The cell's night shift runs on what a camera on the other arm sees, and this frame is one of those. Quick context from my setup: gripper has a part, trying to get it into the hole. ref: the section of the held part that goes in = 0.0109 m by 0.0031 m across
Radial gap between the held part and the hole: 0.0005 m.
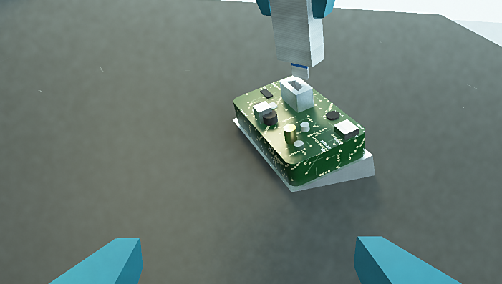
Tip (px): [302, 77]
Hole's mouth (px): [295, 84]
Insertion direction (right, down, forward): [0.20, 0.73, 0.65]
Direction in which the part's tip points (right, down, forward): [0.19, 0.77, 0.61]
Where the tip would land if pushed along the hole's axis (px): [302, 82]
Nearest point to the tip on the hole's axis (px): [295, 79]
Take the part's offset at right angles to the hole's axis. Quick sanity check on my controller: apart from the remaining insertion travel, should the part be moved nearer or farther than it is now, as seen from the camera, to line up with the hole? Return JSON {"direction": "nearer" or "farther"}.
{"direction": "nearer"}
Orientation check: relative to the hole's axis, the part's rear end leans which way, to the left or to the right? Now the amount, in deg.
0 degrees
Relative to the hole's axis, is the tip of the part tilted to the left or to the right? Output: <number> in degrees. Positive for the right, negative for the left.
0
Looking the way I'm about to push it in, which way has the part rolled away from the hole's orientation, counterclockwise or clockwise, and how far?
Counterclockwise, 22°.
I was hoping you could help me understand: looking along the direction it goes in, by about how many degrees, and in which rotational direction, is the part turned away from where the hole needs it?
22° counterclockwise
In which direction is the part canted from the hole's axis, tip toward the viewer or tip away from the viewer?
Toward
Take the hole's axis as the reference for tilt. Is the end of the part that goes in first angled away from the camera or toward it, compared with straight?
toward
